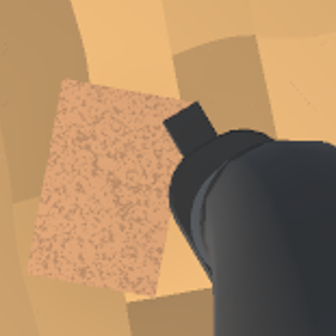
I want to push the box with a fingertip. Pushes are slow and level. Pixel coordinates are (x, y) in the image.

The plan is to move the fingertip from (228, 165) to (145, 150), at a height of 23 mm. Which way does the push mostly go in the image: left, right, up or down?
left

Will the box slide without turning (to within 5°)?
No.
